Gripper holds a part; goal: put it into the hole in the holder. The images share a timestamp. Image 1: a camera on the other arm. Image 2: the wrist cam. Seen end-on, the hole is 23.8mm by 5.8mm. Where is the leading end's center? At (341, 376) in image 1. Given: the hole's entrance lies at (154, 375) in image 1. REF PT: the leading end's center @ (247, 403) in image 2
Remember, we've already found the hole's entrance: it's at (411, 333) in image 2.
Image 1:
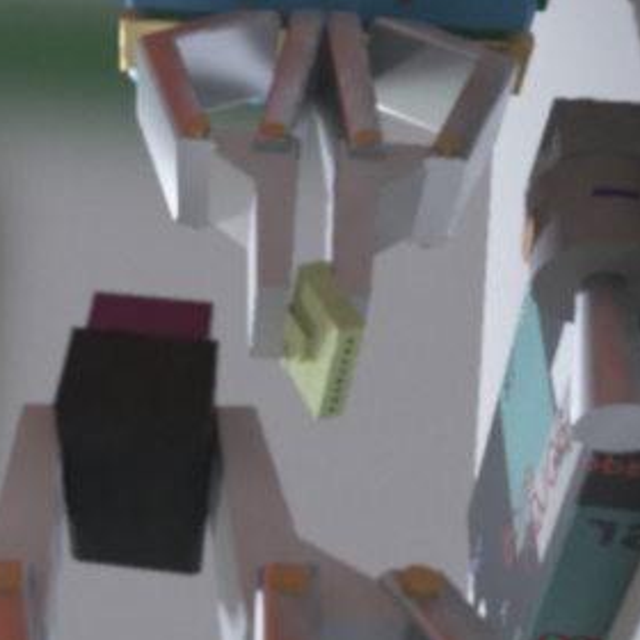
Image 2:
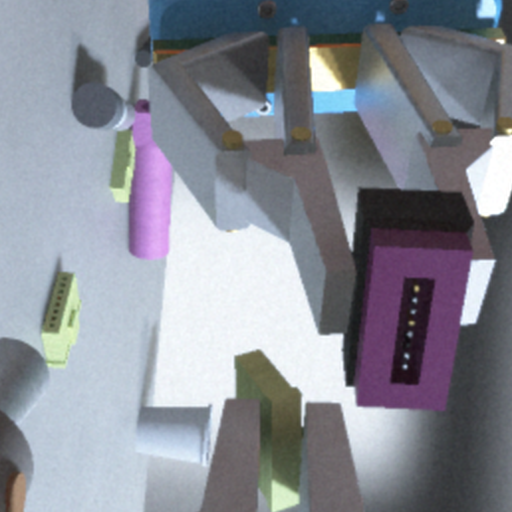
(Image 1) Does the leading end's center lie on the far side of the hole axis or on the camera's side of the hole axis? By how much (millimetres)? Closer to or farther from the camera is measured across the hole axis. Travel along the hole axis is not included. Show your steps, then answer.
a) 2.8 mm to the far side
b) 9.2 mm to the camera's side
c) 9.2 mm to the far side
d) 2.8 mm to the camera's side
Image 1: leading end at (341, 376), hole at (154, 375)
Image 2: leading end at (247, 403), hole at (411, 333)
Let g be the gap along the axis, d the offset away from image 1's camera, and s the offset to the right in image 1
s ≈ 30.3 mm
In image 1 it looks 5.3 mm out along the axis: 0.77 g - 0.63 d + 0.07 s = 5.3
In image 2 it looks 6.2 mm out along the axis: 0.55 g + 0.8 d - 0.25 s = 6.2
Solving: g = 11.7 mm, d = 9.2 mm
Answer: c
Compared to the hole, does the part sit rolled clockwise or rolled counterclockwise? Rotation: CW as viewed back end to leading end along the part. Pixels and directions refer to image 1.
counterclockwise
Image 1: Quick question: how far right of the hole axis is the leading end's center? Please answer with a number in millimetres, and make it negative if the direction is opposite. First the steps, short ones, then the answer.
Leading end at (341, 376), hole at (154, 375)
Gap along the axis ≈ 11.6 mm
Pushed straight in, it lands at (340, 431)
Its miss has a component of 190.4 px right
Scale that way ≈ 6.29 px/mm
Offset = 190.4 / 6.29 = 30.3 mm
Answer: 30.3
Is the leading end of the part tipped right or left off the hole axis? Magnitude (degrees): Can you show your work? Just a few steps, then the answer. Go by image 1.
Leading end at (341, 376)
10 mm back along its center line: (316, 334)
If it were straight, that would be at (341, 332)
The difference has a component of 25.8 px left
At about 5.78 px/mm, that's 25.8 / 5.78 = 4.5 mm
Its back end leans asin(4.5 / 10) = 27° that way, so its leading end points right
Answer: 27° right
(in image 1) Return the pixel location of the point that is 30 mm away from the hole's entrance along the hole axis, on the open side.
(176, 246)
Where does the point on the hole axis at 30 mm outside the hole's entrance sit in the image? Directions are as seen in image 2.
(434, 433)
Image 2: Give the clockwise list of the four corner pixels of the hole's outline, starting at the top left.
(404, 277), (435, 278), (418, 385), (389, 383)
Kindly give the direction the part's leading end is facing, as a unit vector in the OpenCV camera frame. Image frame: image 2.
[-0.45, -0.48, 0.76]
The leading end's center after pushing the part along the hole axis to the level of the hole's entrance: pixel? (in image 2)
(249, 366)
